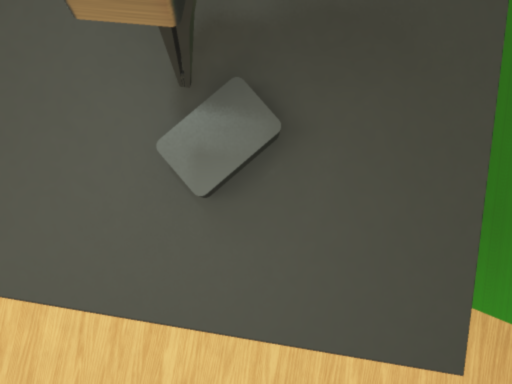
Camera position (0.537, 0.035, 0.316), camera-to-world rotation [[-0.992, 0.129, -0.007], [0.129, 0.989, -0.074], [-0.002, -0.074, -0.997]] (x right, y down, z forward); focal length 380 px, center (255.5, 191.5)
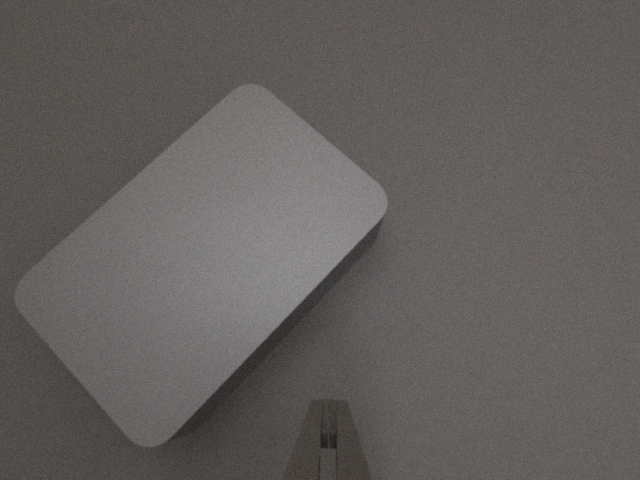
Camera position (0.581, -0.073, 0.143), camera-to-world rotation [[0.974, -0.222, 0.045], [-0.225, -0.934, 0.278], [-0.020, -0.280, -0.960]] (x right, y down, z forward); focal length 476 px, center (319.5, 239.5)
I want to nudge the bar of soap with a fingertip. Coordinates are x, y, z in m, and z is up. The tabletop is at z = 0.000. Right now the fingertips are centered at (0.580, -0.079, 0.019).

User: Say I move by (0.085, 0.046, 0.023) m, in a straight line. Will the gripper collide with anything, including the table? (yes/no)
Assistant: no

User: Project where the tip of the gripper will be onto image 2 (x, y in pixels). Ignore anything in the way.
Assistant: (634, 123)

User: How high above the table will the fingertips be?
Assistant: 0.041 m

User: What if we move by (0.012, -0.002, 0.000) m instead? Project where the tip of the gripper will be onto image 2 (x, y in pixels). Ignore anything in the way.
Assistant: (376, 402)

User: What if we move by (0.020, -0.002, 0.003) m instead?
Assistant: (412, 393)
